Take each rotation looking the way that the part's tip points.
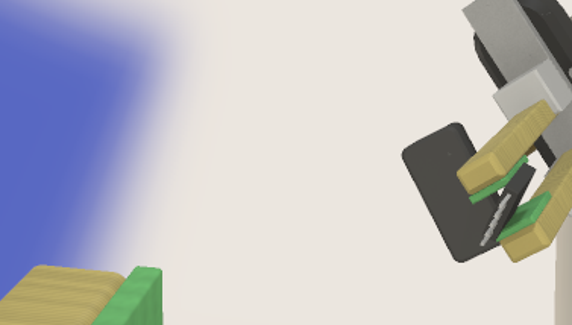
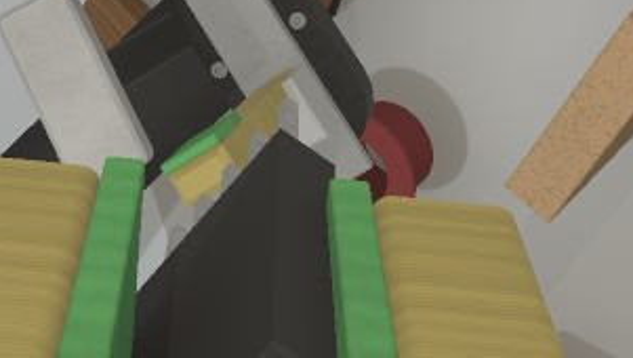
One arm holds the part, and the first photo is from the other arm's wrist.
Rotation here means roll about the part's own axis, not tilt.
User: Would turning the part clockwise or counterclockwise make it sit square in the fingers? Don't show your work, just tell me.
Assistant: counterclockwise
